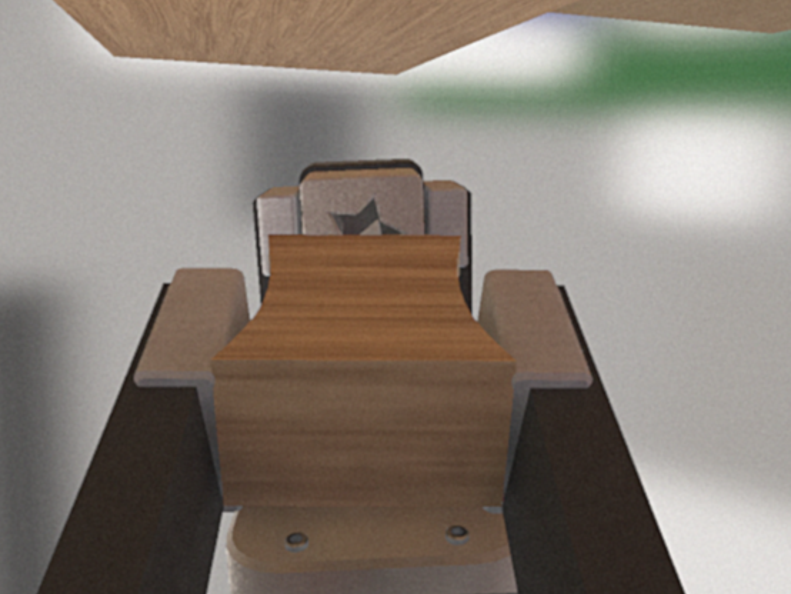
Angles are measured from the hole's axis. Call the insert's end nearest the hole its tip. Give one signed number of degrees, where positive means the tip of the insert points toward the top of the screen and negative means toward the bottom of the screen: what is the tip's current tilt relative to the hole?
8
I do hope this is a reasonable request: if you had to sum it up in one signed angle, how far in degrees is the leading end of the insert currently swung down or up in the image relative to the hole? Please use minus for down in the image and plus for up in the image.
+8°
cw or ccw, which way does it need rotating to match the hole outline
ccw
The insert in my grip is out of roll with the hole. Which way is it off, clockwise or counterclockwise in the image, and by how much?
Clockwise, by 3°.
